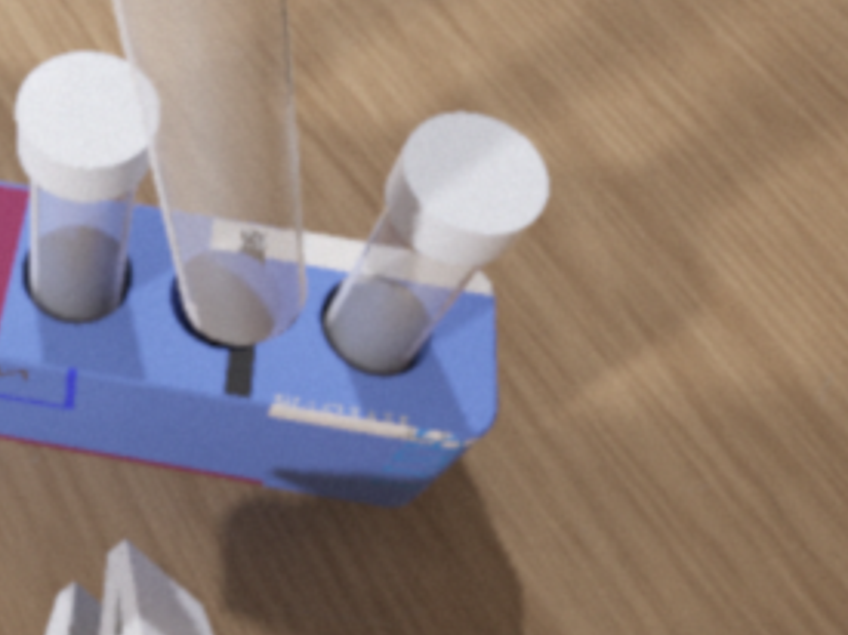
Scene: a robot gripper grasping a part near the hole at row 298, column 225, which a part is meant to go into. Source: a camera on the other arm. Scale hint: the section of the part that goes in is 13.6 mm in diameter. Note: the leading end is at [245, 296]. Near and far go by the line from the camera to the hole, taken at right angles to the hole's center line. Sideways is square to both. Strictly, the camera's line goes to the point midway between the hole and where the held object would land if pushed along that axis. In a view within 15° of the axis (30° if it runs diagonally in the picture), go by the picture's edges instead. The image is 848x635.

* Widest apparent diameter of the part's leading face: 110 px
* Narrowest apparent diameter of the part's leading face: 92 px
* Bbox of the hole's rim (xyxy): [169, 249, 282, 350]
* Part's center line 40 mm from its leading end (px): [206, 35]
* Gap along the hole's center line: 3.32 cm
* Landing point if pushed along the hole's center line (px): [204, 403]
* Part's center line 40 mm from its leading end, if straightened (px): [331, 70]
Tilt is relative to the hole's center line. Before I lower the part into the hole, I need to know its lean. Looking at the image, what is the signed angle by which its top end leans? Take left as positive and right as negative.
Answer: 15.1°
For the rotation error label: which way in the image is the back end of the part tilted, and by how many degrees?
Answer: Left, 15.1°
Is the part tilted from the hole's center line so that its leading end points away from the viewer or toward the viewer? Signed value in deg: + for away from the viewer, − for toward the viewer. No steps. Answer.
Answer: -0.9
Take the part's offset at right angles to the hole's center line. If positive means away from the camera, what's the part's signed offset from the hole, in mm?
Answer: -16.7 mm
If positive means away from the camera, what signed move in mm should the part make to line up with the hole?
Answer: +16.7 mm
